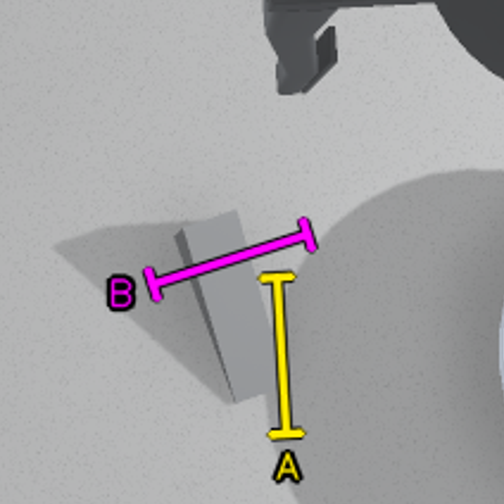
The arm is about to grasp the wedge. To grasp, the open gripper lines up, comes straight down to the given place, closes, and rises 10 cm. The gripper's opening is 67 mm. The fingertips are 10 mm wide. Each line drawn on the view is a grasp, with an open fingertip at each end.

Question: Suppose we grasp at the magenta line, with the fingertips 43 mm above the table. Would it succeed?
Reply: No
